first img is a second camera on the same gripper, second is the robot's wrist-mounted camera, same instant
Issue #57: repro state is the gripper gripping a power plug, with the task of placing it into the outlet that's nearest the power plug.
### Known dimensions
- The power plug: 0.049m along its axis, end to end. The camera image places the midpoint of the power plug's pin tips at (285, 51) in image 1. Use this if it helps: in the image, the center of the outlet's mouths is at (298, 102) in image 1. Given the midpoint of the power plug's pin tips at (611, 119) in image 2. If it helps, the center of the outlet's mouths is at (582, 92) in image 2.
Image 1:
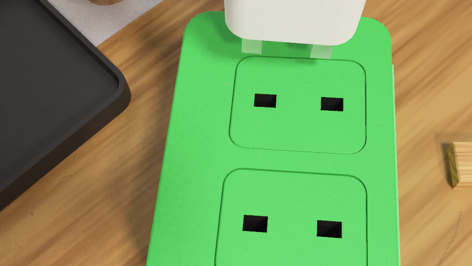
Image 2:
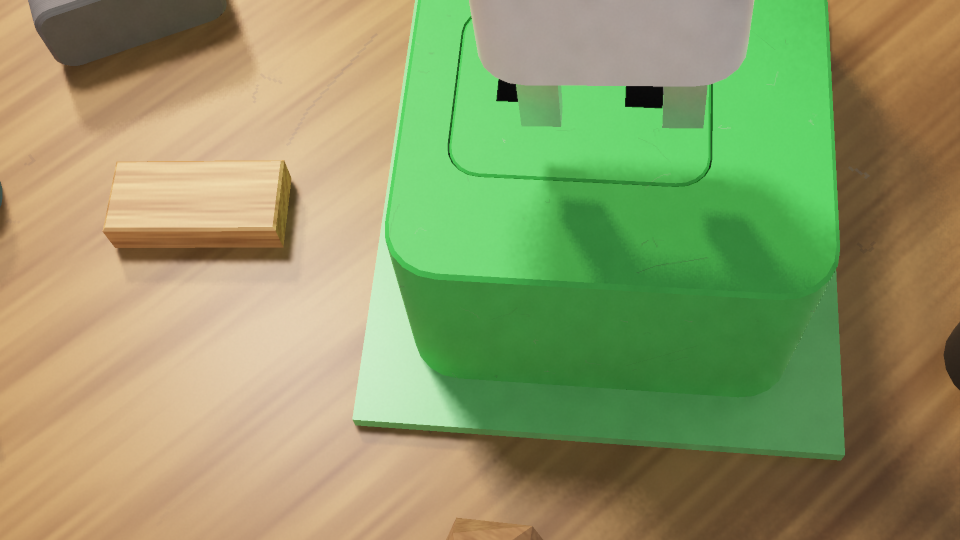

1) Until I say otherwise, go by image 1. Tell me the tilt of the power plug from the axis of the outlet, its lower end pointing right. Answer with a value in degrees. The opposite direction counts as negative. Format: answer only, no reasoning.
-3

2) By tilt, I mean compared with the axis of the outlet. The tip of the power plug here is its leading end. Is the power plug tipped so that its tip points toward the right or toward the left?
Its tip points toward the left.

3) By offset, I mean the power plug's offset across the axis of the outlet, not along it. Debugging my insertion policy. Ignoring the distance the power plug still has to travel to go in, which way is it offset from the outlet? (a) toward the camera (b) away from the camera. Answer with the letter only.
b

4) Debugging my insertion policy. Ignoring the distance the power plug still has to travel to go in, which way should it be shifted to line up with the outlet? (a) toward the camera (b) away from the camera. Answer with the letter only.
a

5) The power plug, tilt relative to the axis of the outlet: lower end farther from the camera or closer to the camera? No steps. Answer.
Farther

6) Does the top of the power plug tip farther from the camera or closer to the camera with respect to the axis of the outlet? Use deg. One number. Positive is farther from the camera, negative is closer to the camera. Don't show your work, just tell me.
-3
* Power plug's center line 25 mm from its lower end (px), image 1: (292, 5)
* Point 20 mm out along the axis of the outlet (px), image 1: (301, 69)
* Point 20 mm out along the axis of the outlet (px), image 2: (585, 18)
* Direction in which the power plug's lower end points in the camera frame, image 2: [0.11, 0.49, 0.86]
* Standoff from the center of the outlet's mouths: 11 mm
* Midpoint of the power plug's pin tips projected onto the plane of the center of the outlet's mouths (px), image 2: (608, 156)
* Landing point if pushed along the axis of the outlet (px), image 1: (285, 69)
